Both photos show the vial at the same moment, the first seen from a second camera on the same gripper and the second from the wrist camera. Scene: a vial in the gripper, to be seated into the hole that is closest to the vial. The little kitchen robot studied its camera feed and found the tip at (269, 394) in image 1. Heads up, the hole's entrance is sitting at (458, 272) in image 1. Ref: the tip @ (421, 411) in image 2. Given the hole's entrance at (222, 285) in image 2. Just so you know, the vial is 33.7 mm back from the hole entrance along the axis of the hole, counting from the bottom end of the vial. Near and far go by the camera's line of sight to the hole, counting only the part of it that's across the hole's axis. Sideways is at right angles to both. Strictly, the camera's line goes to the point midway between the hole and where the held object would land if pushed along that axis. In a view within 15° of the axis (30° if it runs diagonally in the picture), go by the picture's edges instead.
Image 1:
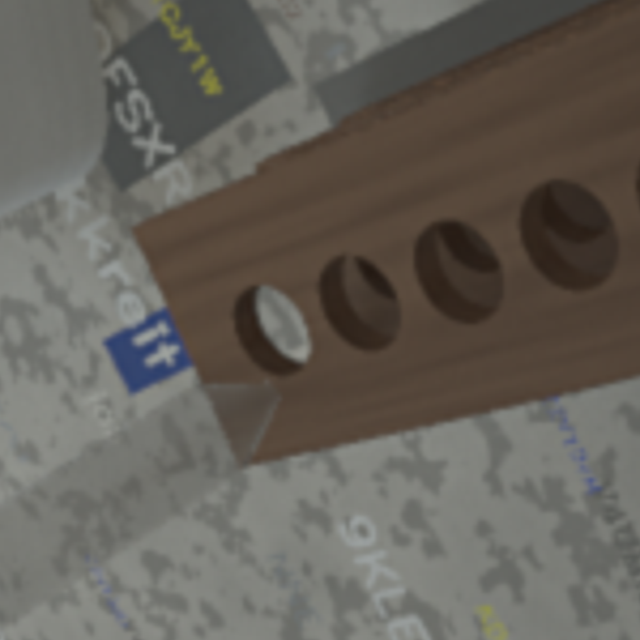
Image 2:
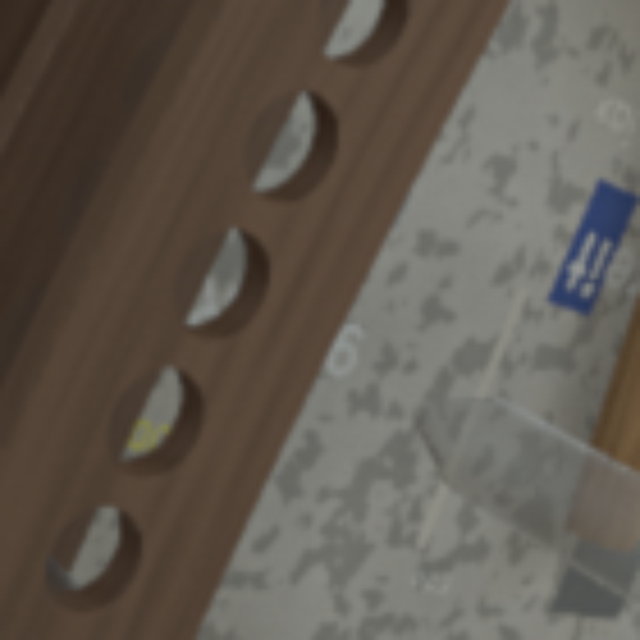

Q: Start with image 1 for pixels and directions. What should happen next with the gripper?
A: It's lined up and straight, so guide it straight in.
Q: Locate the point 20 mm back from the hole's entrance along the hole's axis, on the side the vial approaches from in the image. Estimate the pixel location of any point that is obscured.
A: (351, 343)
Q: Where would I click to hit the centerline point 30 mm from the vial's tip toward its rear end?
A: (50, 534)
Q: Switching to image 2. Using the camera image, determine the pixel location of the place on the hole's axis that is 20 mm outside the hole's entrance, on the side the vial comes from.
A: (334, 353)
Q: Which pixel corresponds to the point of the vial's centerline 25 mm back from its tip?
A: (609, 522)
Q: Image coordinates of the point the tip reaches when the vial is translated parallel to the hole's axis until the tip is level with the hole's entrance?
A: (222, 290)
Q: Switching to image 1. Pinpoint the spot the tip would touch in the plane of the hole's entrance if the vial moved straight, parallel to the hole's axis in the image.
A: (459, 268)
